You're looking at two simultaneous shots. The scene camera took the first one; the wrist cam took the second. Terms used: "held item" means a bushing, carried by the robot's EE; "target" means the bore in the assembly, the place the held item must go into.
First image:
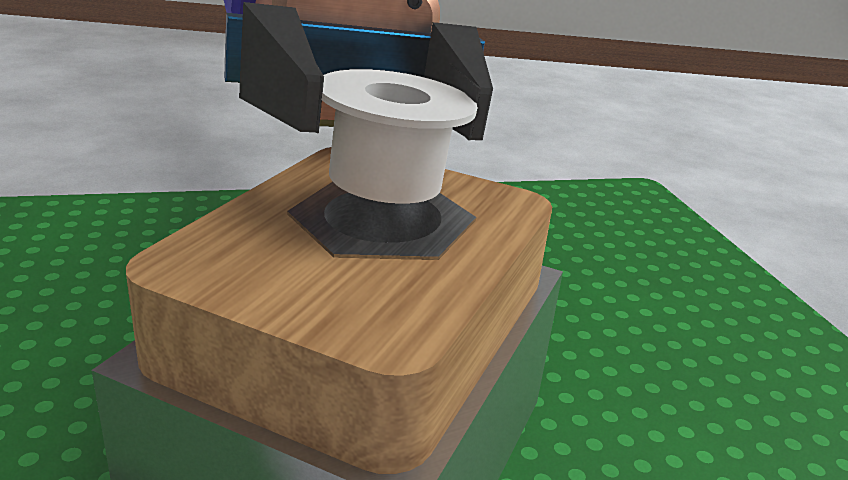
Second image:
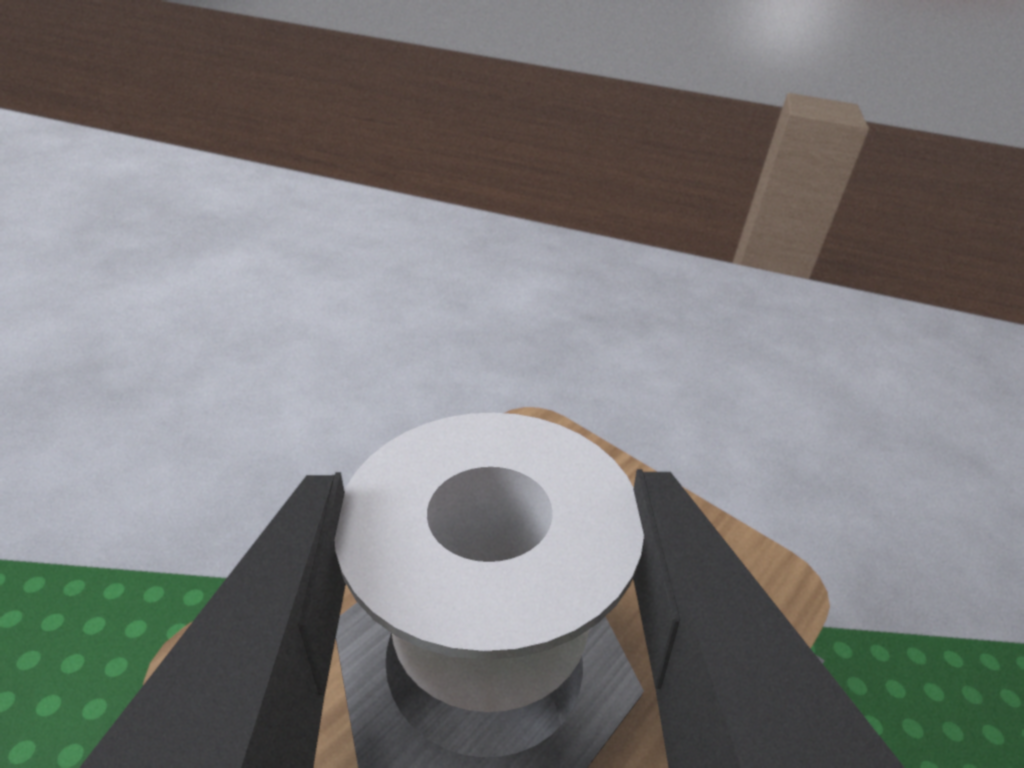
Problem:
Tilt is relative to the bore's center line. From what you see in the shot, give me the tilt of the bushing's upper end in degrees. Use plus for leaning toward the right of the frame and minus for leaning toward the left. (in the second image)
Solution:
-5°
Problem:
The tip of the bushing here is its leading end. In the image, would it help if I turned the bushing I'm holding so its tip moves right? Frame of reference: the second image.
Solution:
No
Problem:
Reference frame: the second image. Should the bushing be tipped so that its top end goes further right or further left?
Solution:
right
